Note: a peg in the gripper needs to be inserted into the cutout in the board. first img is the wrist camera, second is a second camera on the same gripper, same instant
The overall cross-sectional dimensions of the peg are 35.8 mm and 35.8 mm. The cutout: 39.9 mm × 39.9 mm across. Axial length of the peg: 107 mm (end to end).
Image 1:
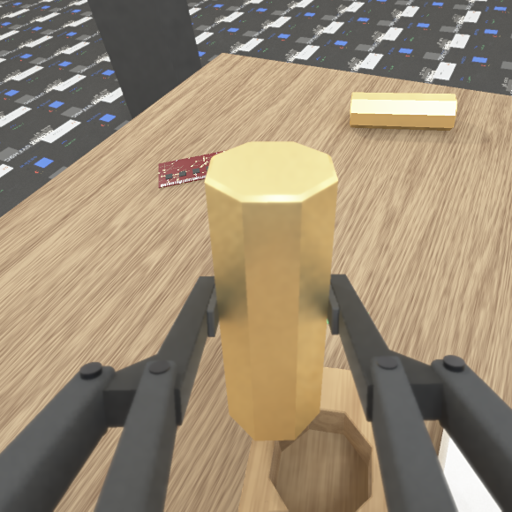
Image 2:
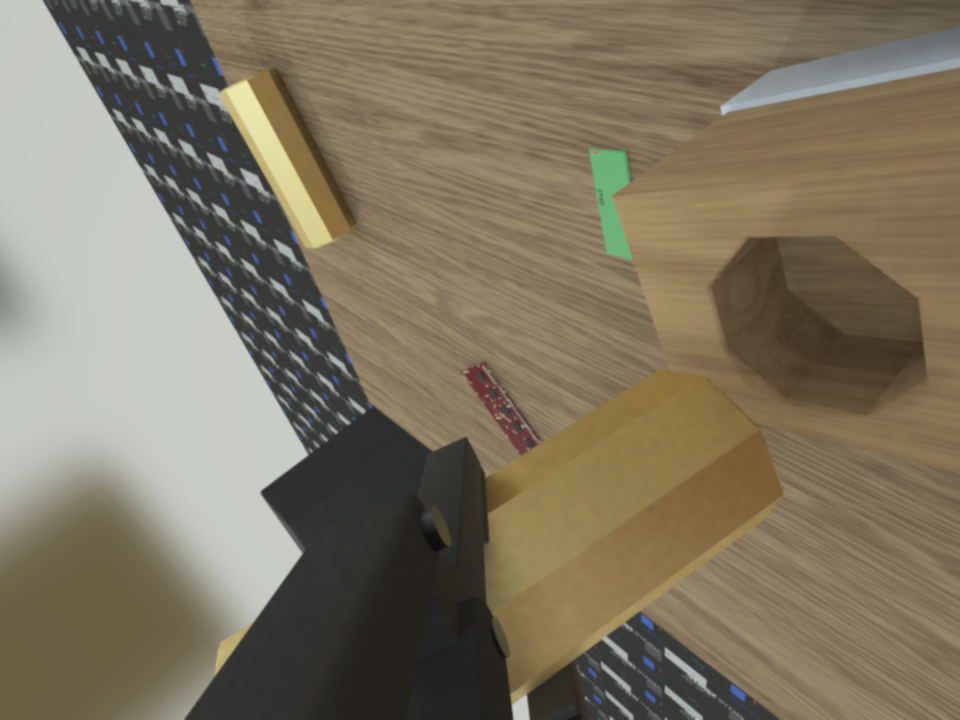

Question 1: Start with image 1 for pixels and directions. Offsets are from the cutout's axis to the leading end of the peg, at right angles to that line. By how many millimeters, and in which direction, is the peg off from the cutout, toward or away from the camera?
21.3 mm away from the camera

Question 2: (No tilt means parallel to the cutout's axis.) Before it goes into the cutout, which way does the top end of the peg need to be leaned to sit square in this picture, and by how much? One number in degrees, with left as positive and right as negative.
6.6°

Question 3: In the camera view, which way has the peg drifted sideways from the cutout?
To the left

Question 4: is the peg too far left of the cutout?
yes

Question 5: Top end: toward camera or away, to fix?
toward

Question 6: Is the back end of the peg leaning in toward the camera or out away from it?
away
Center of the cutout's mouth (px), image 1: (321, 461)
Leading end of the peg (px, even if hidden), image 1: (274, 397)
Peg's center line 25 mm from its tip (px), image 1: (273, 357)
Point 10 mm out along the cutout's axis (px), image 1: (320, 454)
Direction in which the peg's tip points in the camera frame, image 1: [0.00, 0.86, 0.51]
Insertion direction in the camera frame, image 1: [0.09, 0.74, 0.67]
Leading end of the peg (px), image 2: (714, 440)
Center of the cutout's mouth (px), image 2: (806, 329)
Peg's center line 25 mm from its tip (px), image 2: (624, 501)
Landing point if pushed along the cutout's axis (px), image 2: (754, 396)
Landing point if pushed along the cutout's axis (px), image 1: (277, 413)

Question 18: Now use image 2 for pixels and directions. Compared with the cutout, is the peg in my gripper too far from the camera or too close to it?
It's too far from the camera.

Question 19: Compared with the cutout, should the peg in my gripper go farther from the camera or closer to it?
It should go closer to the camera.
